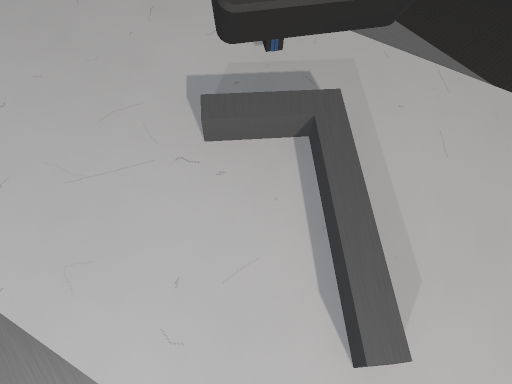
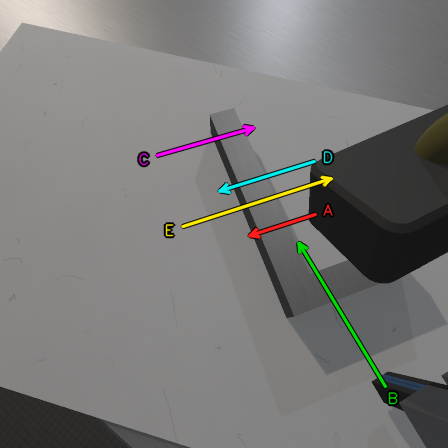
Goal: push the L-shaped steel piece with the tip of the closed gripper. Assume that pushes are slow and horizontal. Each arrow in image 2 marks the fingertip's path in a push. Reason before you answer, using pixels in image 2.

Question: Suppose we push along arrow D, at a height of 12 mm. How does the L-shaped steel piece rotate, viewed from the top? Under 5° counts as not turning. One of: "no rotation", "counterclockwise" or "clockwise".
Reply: Center of mass: [286, 224]
Path: [314, 161] to [220, 190]
Looking along the push, its line passes 34 mm right of the center of mass.
Pushing on the right turns it counterclockwise.
Answer: counterclockwise
